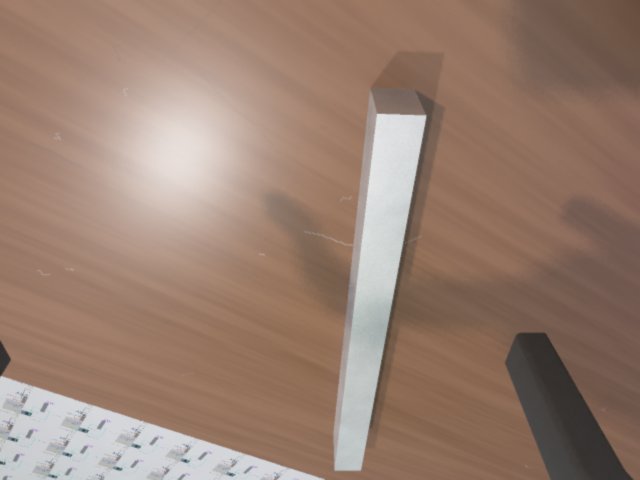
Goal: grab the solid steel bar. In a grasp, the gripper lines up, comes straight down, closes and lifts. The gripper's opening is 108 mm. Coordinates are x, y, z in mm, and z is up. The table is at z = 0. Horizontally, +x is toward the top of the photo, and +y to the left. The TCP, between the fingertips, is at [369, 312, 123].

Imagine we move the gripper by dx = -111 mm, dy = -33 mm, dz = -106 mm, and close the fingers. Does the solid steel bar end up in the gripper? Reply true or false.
true

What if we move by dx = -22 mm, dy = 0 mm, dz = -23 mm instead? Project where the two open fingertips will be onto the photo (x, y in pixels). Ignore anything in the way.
[77, 331] and [464, 335]

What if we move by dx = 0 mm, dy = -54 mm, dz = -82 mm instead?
[279, 158] and [587, 163]

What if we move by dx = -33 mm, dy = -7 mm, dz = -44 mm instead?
[133, 307] and [462, 310]
